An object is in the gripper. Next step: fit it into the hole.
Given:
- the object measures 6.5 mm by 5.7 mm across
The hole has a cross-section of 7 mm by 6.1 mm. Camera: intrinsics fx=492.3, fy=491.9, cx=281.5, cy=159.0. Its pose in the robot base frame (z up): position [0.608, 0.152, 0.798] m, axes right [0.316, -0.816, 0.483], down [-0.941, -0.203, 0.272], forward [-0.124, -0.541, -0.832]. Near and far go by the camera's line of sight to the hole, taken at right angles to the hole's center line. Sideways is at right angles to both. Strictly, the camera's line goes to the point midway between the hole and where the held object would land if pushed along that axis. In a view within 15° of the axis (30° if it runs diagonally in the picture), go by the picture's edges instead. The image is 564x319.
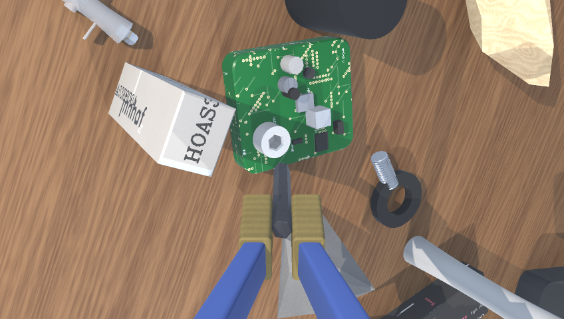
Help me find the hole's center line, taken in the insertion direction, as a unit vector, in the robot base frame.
[0.00, 0.00, -1.00]
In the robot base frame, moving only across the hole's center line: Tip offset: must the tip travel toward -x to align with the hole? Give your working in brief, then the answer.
Move toward the bottom of the picture ≈ -8.9 mm, along [-0.98, 0.22, 0.00]
Move away from the viewer ≈ 5.8 mm, along [-0.22, -0.98, 0.00]
x: -8.9 × -0.98 + 5.8 × -0.22 = 7.4 mm
Answer: No
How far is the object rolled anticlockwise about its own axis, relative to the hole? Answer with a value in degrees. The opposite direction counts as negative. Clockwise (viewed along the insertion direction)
17
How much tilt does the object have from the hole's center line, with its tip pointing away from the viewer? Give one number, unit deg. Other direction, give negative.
24
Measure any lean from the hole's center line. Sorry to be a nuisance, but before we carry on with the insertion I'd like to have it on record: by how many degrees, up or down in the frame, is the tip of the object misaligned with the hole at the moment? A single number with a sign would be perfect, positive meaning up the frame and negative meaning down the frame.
+16°
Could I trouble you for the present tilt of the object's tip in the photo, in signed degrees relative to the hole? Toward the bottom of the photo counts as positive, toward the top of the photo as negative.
-16°
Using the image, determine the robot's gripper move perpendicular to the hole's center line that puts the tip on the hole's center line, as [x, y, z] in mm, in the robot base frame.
[7.4, -7.6, 0.0]
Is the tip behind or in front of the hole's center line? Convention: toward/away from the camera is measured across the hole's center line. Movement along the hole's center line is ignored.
In front
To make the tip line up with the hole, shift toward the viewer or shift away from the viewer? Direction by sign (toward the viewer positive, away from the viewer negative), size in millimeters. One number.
-5.8
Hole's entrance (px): (276, 142)
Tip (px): (281, 169)
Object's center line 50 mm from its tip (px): (281, 225)
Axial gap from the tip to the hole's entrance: 23.1 mm
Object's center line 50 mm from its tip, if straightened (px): (357, 214)
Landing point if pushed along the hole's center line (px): (256, 154)
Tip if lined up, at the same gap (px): (302, 155)
